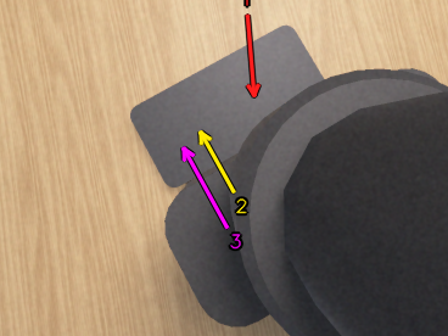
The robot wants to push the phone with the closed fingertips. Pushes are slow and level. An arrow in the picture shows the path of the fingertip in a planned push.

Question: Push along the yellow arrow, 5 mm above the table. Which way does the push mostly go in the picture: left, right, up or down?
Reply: up

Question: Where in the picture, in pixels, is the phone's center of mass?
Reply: (231, 105)

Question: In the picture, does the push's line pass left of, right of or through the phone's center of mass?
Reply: Left of it

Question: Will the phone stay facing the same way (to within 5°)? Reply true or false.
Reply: false
